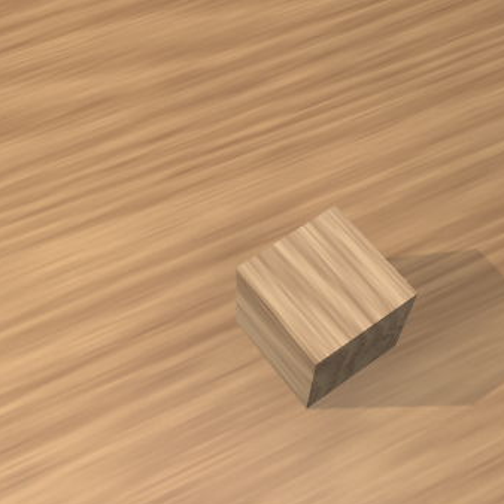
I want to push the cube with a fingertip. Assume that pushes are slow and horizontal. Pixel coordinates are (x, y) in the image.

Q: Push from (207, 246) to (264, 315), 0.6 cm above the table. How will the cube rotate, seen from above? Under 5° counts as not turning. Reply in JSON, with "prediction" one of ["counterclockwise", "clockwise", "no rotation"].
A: {"prediction": "counterclockwise"}
